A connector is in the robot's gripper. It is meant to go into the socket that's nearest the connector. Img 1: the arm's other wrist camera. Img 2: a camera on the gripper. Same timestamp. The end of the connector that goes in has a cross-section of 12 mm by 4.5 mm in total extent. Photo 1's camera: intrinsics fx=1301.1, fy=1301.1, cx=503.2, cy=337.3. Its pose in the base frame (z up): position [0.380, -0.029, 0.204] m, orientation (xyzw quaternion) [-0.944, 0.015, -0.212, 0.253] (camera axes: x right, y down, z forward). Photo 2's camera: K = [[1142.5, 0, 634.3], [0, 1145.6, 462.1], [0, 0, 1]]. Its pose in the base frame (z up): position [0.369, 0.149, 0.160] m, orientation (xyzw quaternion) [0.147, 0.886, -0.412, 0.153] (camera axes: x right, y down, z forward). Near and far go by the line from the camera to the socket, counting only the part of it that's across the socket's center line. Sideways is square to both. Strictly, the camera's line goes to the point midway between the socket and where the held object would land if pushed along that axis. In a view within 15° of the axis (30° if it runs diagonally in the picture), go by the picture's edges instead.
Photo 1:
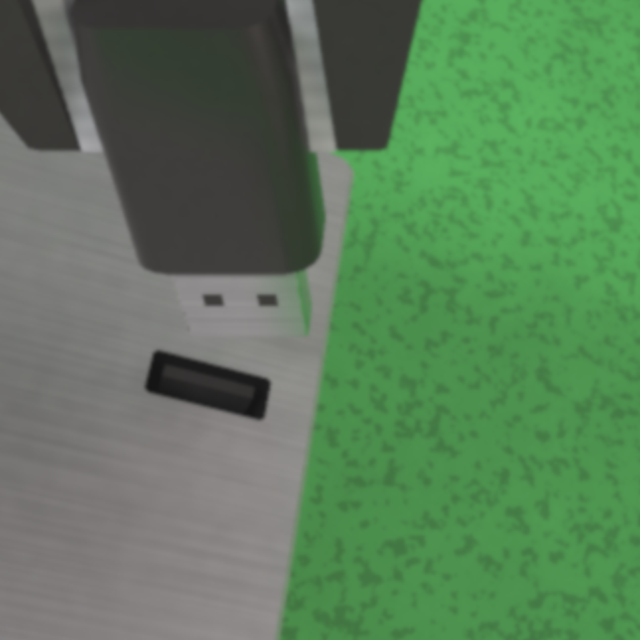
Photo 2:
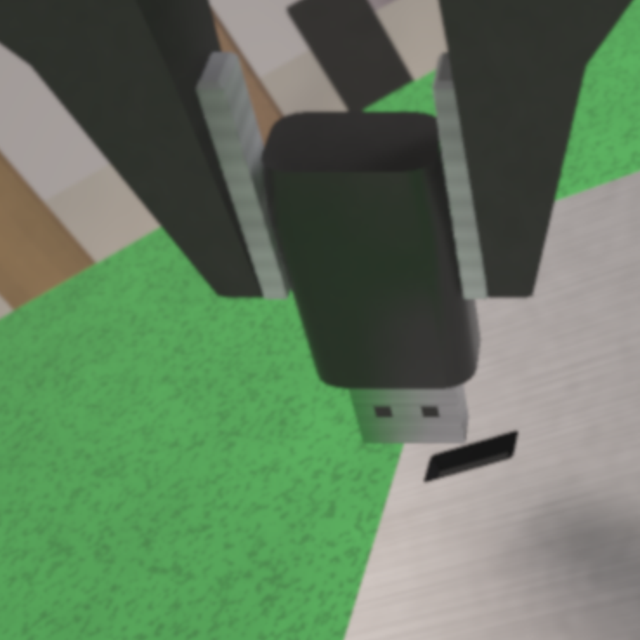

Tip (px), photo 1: (252, 320)
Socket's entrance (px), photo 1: (209, 385)
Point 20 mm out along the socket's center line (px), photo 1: (255, 287)
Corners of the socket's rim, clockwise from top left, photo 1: (153, 348), (272, 379), (264, 421), (143, 391)
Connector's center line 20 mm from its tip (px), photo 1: (219, 176)
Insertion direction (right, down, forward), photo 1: [-0.39, 0.48, 0.78]
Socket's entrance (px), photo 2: (470, 456)
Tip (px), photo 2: (416, 430)
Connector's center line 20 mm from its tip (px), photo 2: (388, 302)
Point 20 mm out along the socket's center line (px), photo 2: (385, 334)
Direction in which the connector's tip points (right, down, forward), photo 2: [0.00, 0.64, 0.77]
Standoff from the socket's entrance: 9 mm
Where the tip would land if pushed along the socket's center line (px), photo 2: (452, 480)
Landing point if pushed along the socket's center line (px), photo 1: (232, 360)
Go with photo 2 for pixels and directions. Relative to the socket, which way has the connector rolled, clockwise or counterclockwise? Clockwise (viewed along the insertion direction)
Counterclockwise
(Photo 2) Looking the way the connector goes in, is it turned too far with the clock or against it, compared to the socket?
Against it
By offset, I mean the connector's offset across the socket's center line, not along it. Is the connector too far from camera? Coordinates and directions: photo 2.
No
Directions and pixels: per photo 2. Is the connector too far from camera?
No
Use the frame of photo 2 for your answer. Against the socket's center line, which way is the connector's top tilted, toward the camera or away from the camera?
Toward
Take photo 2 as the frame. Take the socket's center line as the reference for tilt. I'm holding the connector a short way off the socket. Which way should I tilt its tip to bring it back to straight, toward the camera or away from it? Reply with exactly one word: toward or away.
toward
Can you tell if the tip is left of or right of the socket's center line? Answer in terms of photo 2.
Left
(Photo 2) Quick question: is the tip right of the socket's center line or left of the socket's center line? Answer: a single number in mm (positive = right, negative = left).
-3
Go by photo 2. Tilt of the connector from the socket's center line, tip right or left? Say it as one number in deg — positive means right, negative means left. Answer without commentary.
-16
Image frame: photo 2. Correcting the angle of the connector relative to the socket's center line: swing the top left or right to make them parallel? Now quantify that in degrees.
16° left
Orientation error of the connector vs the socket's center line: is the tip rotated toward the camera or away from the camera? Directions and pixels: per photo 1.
Toward
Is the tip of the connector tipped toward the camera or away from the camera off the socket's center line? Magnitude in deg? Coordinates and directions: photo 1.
2° toward
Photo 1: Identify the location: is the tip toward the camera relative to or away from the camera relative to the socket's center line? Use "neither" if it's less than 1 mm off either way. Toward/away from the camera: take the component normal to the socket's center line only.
Away
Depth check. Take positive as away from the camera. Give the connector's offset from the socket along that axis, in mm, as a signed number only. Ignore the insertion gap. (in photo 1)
+4
